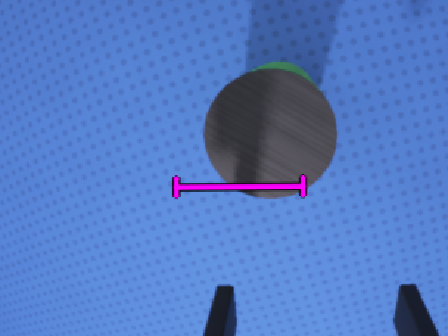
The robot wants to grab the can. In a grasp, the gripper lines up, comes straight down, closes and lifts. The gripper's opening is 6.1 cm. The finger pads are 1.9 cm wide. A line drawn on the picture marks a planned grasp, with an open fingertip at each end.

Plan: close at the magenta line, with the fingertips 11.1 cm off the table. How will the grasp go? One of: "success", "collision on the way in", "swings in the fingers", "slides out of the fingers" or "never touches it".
collision on the way in
